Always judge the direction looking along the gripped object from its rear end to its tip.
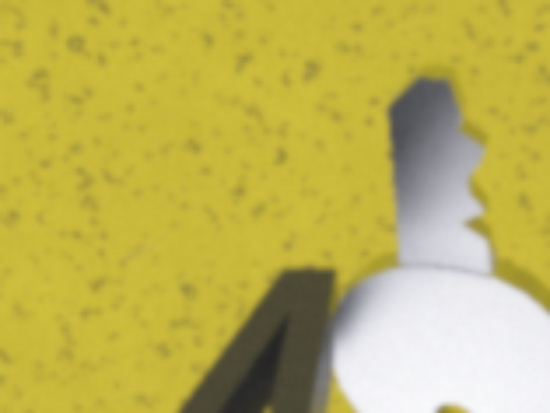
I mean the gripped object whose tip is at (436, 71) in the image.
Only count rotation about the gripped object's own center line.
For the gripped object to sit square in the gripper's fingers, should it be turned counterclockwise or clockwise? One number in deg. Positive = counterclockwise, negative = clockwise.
-11
